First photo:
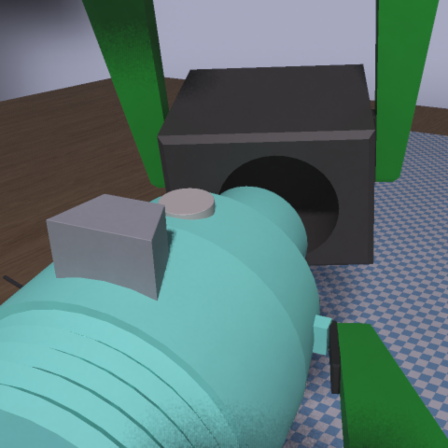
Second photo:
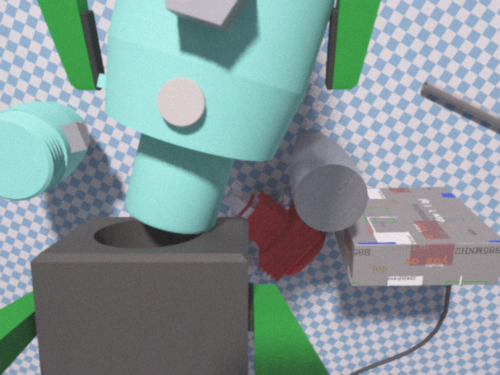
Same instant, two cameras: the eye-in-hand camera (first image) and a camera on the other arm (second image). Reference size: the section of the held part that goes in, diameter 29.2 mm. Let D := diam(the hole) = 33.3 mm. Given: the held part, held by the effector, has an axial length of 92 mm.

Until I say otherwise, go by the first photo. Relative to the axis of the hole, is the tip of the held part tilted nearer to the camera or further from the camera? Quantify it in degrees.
further, 1 degree
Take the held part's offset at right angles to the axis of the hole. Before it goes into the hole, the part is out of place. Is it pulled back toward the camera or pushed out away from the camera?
Pushed out
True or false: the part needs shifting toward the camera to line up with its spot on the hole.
True
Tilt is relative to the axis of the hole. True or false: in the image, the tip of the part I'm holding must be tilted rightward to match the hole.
False
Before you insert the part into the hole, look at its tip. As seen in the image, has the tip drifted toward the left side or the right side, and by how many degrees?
The right side, 17 degrees
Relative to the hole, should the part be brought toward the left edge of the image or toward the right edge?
It should be brought toward the right edge.
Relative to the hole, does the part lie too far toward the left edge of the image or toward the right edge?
It lies too far toward the left edge.
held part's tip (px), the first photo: [257, 232]
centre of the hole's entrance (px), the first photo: [278, 209]
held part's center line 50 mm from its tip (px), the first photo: [167, 352]
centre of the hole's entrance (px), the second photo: [150, 231]
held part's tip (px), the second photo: [170, 214]
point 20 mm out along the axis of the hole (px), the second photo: [147, 167]
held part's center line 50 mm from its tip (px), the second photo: [212, 57]
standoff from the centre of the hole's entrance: 4.2 mm
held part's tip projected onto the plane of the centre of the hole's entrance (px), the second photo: [170, 227]
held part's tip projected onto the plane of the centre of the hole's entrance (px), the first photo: [259, 224]
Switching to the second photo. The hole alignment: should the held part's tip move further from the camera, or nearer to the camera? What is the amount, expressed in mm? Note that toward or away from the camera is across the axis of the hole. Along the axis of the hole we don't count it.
nearer, 3.3 mm
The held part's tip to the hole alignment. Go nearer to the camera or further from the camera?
nearer
